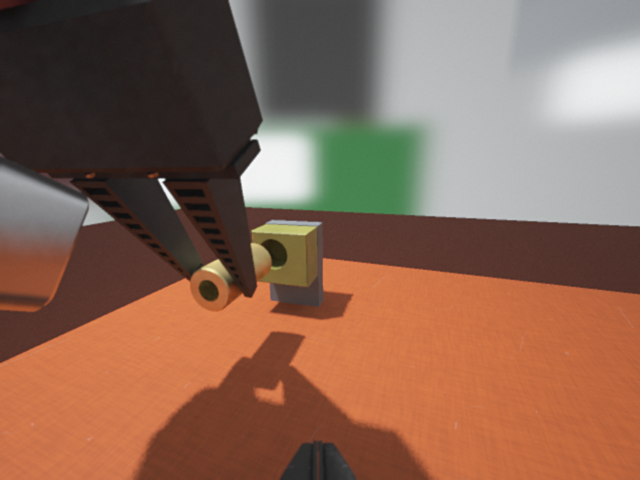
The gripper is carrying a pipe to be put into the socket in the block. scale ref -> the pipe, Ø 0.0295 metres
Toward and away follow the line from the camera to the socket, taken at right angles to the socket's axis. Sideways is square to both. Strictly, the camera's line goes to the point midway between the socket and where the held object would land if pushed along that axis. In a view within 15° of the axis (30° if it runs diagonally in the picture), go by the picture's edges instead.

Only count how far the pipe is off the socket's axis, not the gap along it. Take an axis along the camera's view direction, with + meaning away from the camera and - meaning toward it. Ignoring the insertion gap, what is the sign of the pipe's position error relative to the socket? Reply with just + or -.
-
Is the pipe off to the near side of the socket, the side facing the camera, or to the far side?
near
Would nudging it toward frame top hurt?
Yes
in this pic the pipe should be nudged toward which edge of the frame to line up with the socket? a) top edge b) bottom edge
b
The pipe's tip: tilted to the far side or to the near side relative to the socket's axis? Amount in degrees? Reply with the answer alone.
0 degrees
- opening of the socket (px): (272, 254)
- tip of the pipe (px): (255, 260)
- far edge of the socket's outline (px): (261, 261)
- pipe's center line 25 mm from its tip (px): (238, 271)
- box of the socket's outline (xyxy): [258, 239, 287, 269]
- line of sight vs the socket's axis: 31 degrees
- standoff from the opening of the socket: 34.5 mm
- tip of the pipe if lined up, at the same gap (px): (254, 266)
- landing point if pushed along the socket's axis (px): (273, 248)
